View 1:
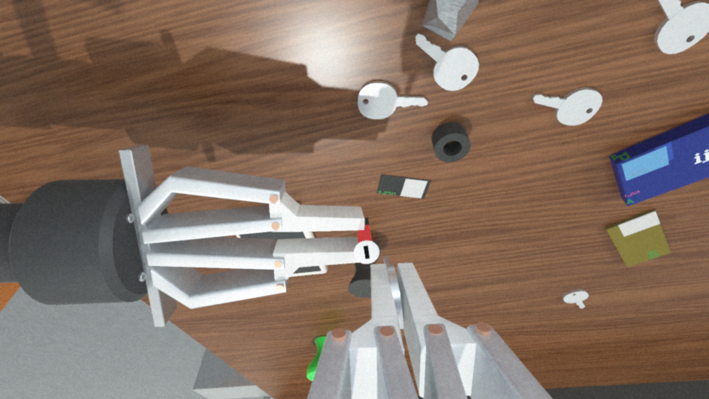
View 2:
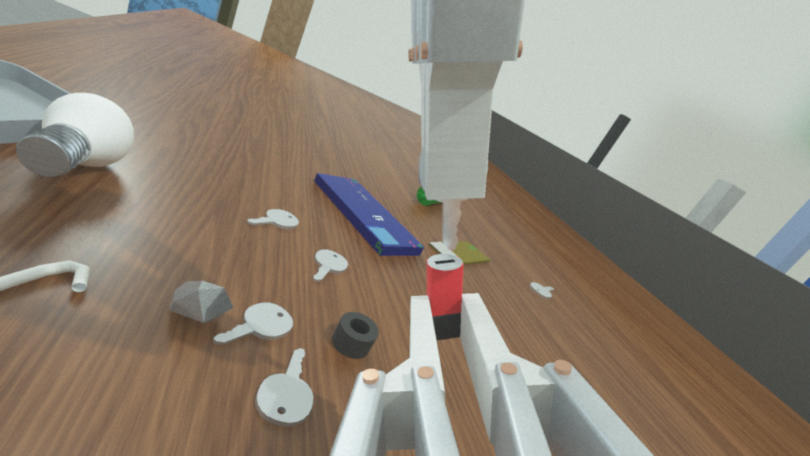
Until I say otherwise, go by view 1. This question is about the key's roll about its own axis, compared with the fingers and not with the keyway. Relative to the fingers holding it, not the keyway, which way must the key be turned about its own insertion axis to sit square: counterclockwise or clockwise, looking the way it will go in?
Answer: Clockwise
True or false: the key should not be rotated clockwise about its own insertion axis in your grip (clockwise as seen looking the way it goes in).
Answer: False
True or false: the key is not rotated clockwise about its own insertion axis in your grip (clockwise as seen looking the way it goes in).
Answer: True
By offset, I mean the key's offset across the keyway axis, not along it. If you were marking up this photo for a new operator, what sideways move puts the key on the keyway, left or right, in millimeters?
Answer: Left, 9 mm
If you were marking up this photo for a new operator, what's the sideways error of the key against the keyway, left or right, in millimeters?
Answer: Right, 9 mm
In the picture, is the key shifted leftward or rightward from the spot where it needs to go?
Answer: It's shifted rightward.
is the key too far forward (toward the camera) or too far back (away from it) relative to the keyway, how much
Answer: too far back, 6 mm
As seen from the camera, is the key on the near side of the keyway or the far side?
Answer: far
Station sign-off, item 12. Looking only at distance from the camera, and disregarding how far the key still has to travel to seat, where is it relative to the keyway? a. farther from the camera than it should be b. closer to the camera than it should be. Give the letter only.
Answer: a
